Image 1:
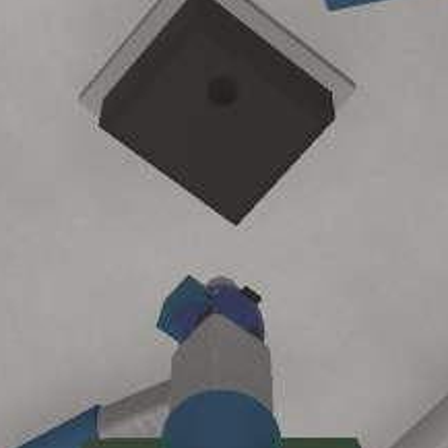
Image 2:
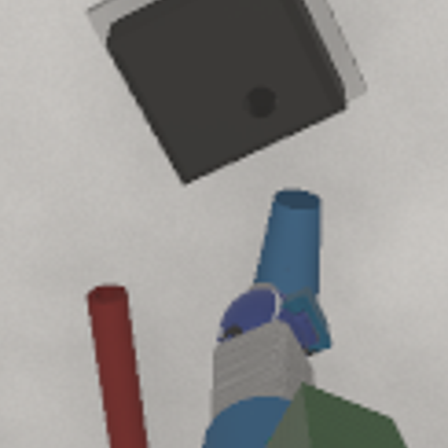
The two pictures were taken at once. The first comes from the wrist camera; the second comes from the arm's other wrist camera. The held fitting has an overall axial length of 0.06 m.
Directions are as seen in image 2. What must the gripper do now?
It's lined up and straight, so guide it straight in.
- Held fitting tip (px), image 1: [221, 290]
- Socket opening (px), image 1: [222, 91]
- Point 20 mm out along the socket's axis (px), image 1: [222, 140]
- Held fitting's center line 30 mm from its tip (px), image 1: [221, 414]
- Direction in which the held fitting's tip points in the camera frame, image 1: [-0.03, -0.50, 0.87]
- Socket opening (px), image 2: [260, 103]
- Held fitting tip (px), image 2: [262, 297]
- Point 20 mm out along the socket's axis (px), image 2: [261, 149]
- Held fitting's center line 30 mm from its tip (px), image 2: [264, 423]
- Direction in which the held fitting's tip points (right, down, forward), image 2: [0.00, -0.57, 0.82]
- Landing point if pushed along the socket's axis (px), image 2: [261, 101]
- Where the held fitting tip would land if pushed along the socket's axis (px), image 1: [221, 92]
